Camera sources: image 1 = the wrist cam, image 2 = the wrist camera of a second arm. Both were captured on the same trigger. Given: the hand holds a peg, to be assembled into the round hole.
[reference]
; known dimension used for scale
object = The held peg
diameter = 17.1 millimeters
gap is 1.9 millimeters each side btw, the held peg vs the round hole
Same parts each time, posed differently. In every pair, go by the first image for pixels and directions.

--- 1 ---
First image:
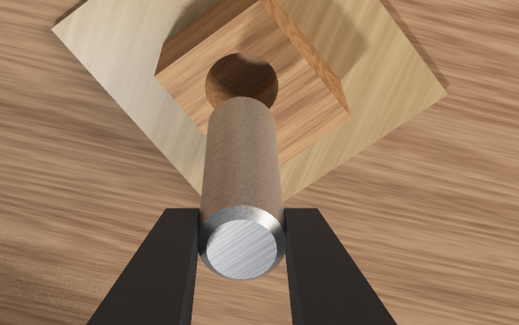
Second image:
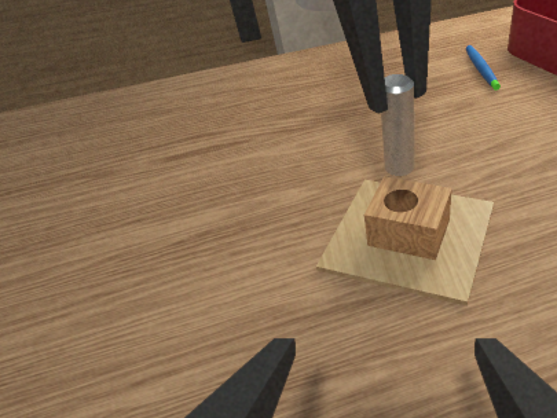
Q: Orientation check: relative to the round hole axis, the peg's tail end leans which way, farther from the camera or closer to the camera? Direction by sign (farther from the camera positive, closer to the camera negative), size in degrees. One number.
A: 0
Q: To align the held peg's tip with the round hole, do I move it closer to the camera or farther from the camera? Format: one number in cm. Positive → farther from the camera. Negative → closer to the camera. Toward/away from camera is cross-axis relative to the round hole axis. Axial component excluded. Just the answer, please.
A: 0.00
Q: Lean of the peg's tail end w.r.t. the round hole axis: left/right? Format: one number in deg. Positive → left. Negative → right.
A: 0
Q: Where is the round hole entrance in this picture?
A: (241, 87)

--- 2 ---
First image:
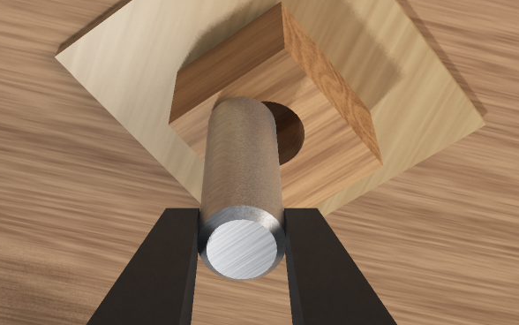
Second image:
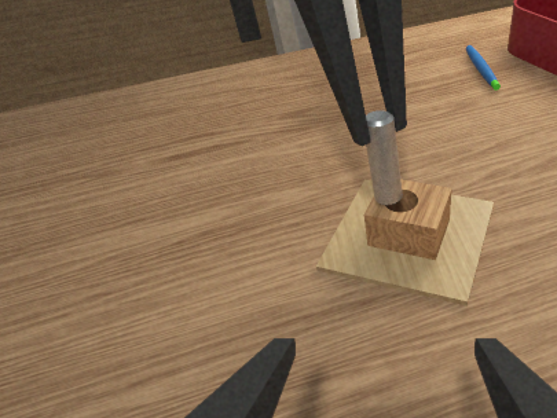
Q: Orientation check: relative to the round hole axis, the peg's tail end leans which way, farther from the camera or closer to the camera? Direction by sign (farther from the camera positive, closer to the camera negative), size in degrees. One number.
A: -8
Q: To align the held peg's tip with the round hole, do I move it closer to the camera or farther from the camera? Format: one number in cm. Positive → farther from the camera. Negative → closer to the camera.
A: 0.44
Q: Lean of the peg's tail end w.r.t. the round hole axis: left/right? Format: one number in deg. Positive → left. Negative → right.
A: -1
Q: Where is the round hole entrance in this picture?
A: (264, 135)

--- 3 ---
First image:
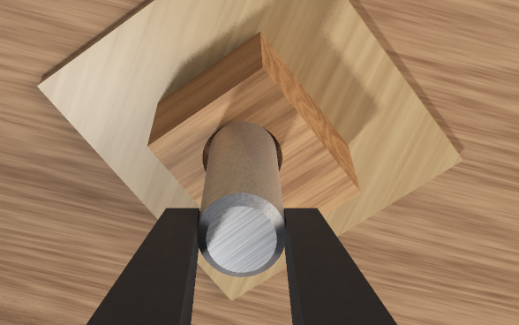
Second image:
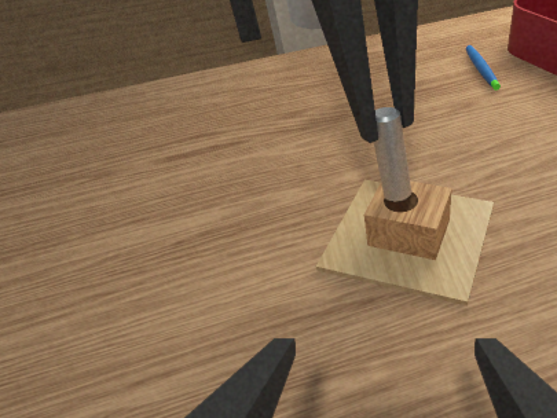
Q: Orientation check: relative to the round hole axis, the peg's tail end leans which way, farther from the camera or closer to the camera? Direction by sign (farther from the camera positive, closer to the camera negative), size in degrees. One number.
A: -10
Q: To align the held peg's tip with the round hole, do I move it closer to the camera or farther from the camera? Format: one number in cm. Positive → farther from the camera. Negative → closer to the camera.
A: 0.30
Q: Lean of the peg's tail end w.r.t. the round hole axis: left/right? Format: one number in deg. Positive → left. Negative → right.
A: 0
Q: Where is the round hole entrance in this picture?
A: (242, 158)
